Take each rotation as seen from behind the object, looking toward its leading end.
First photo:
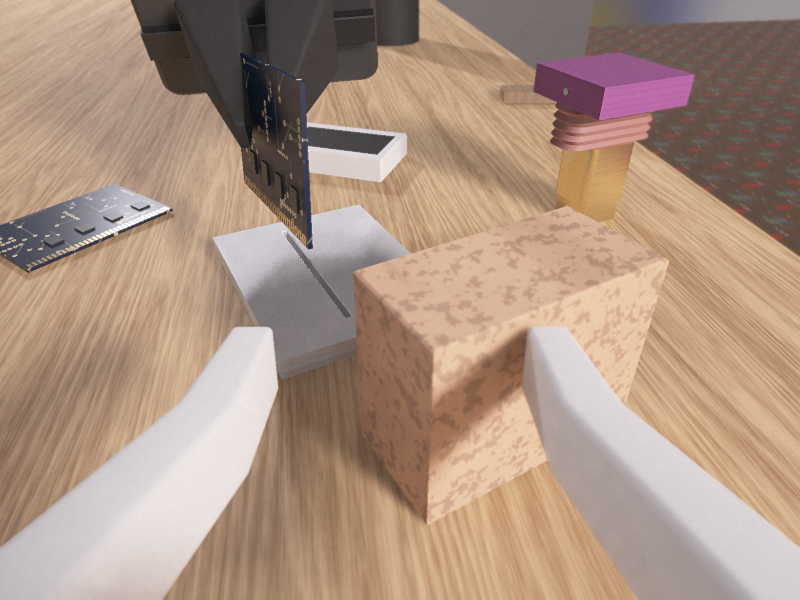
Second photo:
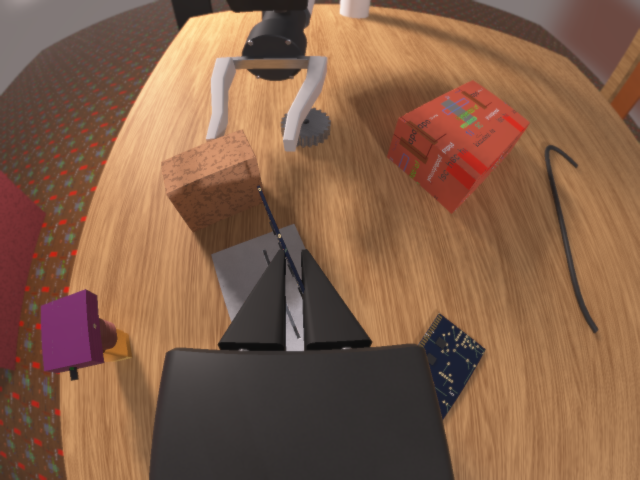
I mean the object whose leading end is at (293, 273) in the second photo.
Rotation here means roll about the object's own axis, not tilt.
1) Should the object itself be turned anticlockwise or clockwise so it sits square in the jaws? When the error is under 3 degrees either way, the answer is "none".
clockwise
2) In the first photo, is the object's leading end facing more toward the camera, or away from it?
away
